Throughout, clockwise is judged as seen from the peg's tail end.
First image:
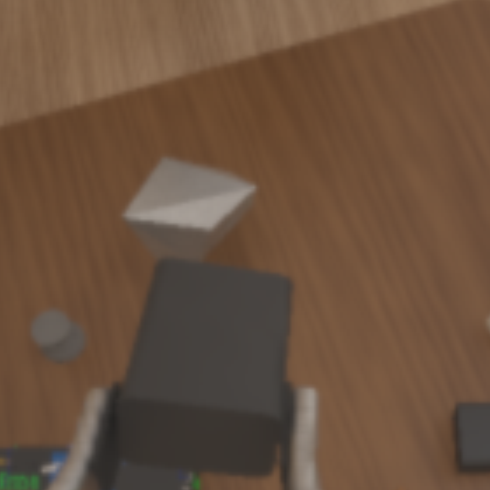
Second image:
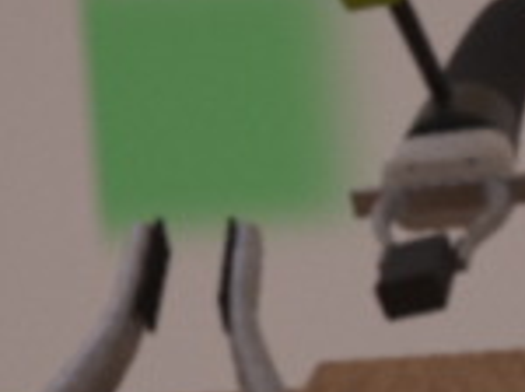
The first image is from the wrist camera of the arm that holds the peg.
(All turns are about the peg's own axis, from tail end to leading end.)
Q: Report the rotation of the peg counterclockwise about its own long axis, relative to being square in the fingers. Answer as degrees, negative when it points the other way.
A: -11
